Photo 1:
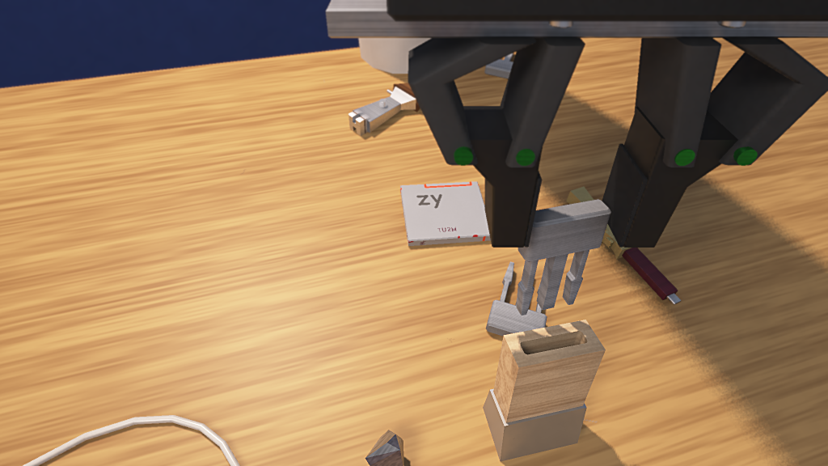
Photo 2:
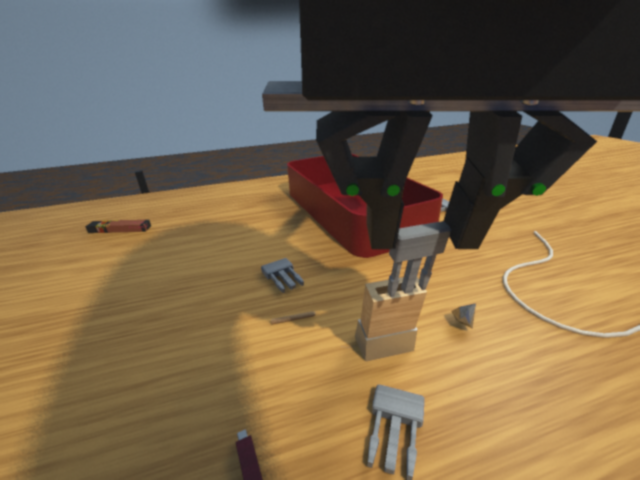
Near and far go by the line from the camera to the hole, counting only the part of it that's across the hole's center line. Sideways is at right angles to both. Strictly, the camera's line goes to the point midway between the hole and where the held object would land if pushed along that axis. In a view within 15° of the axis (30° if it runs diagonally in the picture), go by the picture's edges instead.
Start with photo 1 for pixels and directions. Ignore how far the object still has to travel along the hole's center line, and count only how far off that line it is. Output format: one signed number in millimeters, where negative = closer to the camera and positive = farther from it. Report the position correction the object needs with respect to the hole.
-7.9
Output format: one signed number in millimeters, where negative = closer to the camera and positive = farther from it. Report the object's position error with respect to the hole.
7.9
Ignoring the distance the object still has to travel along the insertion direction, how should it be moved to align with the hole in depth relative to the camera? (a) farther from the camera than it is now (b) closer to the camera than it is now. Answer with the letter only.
b
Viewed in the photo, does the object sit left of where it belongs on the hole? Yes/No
Yes
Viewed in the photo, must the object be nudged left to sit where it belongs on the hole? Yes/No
No
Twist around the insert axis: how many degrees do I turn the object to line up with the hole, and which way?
2.5°, clockwise
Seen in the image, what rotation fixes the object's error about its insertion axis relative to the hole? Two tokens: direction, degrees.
clockwise 2.5
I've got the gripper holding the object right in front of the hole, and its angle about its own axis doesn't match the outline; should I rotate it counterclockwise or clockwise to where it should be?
Rotate it 2.5° clockwise.
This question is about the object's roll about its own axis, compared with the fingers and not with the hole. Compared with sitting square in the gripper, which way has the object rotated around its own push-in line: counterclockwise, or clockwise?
It has rotated counterclockwise, by 15.4 degrees.
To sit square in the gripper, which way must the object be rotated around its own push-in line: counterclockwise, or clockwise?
It must be rotated clockwise, by 15.4 degrees.
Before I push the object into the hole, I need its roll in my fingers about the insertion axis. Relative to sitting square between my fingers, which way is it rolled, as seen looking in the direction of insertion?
Counterclockwise
